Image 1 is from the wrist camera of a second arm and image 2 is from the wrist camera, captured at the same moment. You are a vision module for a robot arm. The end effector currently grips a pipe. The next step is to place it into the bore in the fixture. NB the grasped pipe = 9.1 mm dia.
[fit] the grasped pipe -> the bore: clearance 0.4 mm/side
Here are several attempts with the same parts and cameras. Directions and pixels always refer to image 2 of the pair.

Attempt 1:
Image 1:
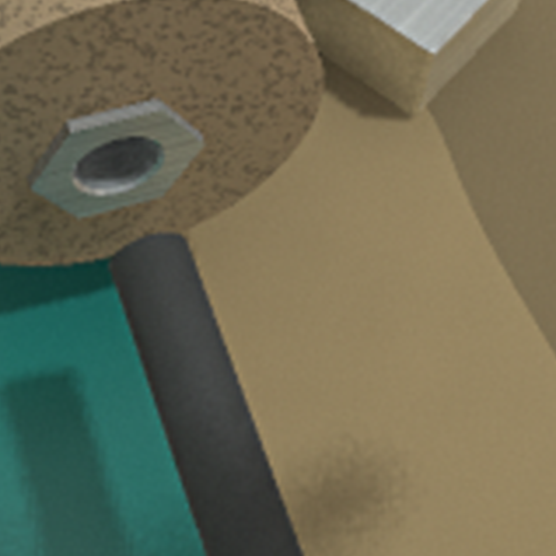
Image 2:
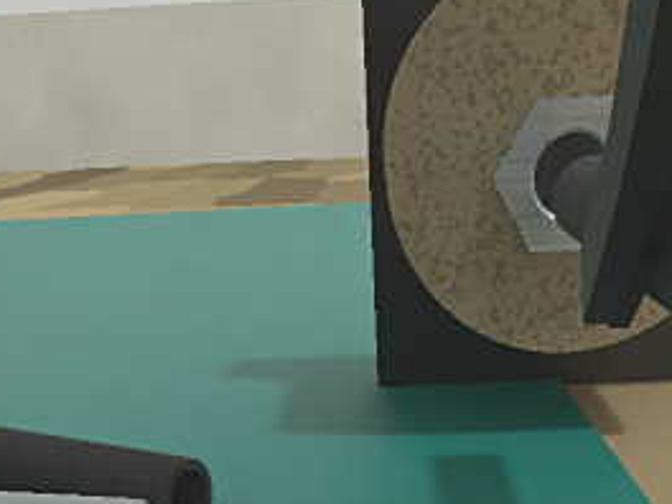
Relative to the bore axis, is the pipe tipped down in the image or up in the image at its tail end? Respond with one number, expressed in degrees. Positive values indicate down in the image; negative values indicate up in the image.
0

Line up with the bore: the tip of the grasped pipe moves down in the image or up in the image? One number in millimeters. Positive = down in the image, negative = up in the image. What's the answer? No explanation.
-1

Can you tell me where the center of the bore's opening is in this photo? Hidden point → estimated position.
(573, 176)

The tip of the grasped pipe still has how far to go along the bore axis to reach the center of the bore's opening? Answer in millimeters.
11 mm

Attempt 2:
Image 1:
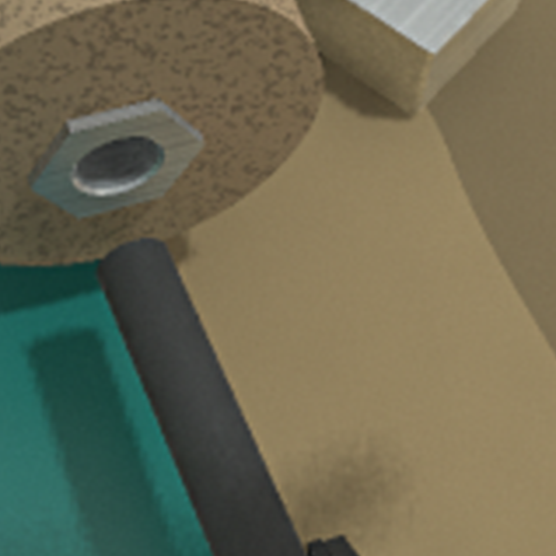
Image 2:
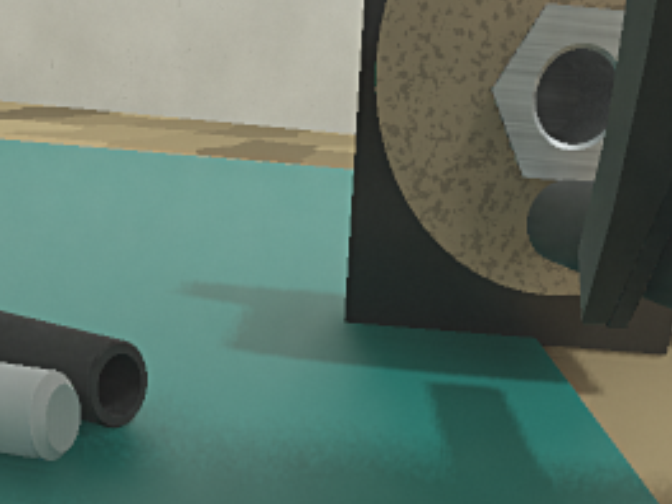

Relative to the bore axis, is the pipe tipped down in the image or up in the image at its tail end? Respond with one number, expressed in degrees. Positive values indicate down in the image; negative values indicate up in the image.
-4

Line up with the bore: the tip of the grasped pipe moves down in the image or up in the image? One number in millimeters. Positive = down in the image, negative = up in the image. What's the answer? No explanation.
-13

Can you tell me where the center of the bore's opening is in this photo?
(578, 97)

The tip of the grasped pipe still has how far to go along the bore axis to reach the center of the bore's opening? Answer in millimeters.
5 mm

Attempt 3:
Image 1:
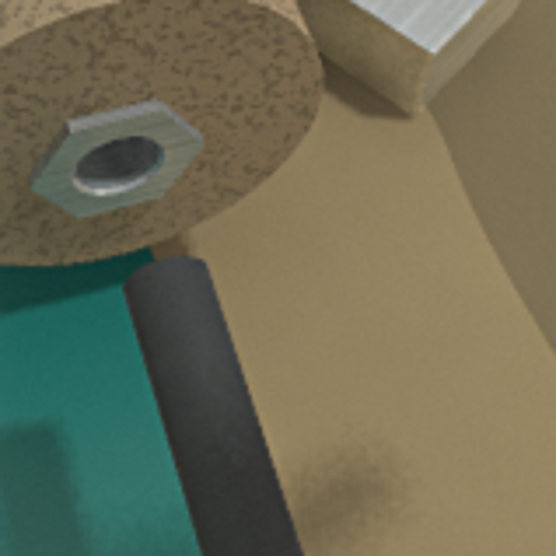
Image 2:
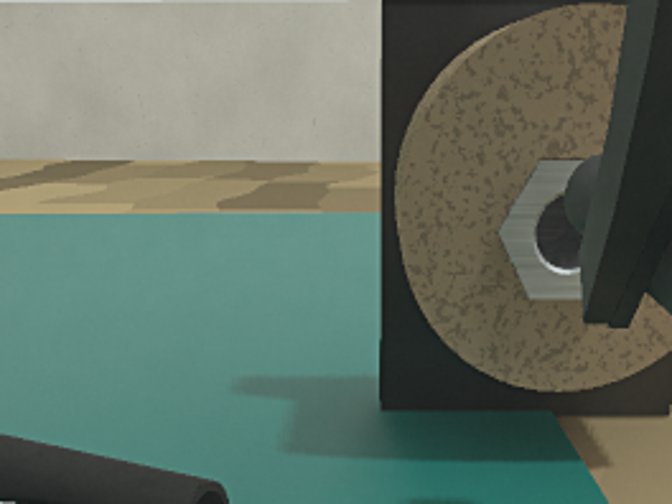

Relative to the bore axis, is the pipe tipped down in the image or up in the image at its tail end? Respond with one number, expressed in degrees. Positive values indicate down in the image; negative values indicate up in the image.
0

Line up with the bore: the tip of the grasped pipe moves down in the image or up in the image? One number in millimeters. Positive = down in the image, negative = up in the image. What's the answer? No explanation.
+6

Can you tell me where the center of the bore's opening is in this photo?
(572, 232)

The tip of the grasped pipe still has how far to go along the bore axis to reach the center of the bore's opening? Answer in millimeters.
19 mm

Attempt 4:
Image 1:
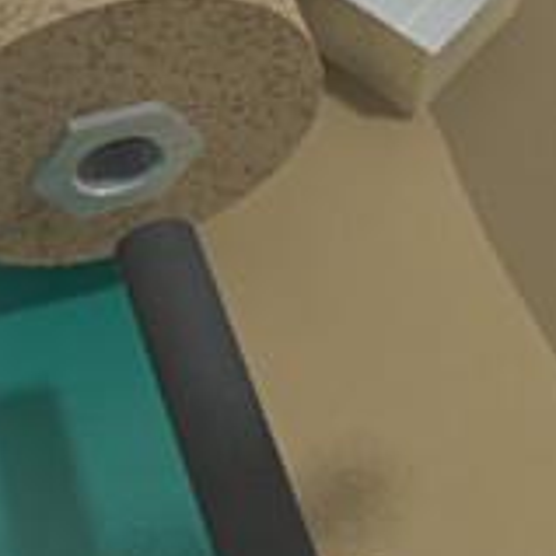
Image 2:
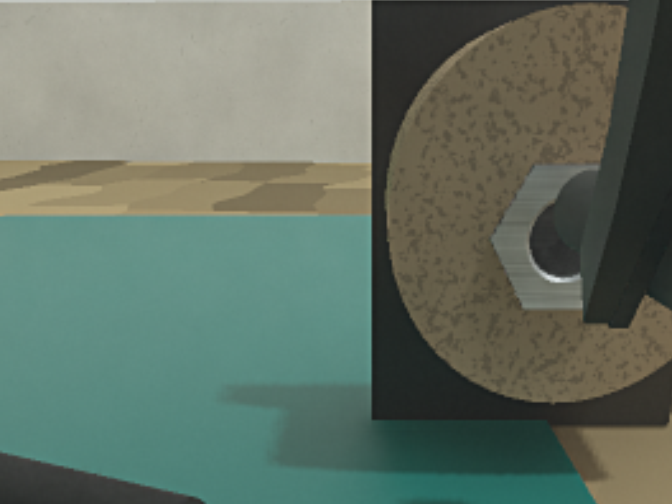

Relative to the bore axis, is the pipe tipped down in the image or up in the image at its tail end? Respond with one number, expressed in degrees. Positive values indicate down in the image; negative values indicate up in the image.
-2

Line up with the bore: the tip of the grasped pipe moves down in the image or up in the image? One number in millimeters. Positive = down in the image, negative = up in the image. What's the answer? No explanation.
+5

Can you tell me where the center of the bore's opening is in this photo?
(567, 239)

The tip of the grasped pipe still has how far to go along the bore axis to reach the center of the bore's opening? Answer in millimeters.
14 mm
